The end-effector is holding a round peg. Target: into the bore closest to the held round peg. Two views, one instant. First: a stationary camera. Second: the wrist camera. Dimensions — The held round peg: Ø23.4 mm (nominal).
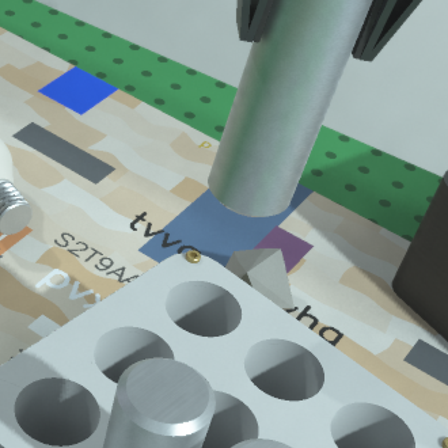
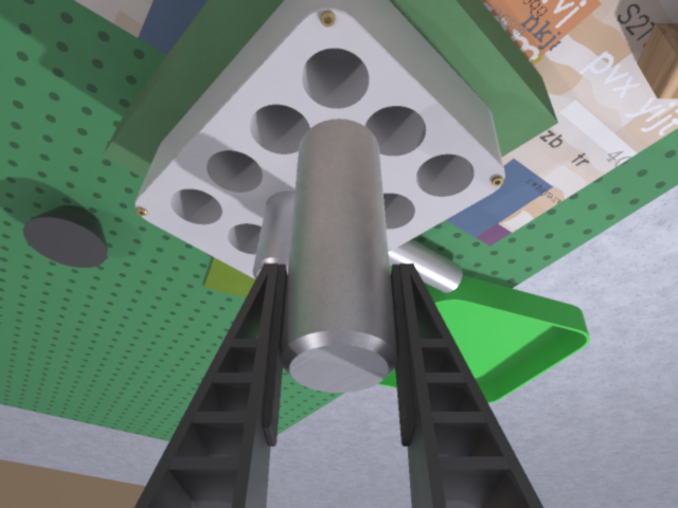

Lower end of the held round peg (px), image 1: (247, 194)
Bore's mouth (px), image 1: (203, 308)
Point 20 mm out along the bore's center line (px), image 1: (217, 260)
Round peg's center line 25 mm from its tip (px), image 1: (274, 119)
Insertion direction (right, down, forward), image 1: [-0.09, 0.67, 0.73]
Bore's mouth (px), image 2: (335, 79)
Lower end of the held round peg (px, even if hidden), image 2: (338, 149)
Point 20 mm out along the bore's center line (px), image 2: (331, 114)
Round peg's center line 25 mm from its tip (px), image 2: (338, 209)
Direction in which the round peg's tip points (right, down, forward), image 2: [0.00, -0.75, 0.66]
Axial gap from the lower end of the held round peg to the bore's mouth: 42 mm
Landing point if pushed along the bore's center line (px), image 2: (345, 69)
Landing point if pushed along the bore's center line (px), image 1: (214, 300)
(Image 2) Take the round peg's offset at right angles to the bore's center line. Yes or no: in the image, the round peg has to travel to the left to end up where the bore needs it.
Yes
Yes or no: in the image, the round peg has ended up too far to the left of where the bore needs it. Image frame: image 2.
No
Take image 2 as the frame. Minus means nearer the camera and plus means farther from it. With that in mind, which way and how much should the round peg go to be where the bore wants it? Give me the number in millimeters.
+4 mm
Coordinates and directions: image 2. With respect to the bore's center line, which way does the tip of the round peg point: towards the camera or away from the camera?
Away
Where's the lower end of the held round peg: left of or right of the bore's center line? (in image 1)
Right
